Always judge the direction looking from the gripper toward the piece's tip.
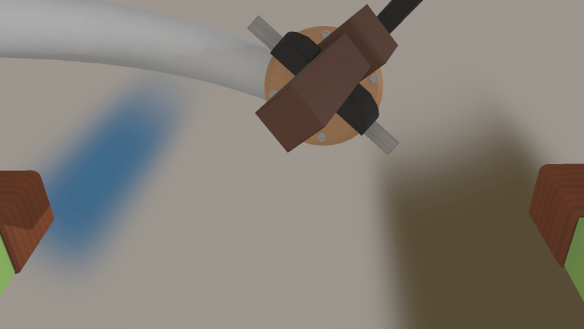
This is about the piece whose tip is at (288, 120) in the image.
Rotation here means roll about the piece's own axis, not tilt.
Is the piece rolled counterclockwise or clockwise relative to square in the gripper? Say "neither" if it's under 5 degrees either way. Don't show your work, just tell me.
counterclockwise
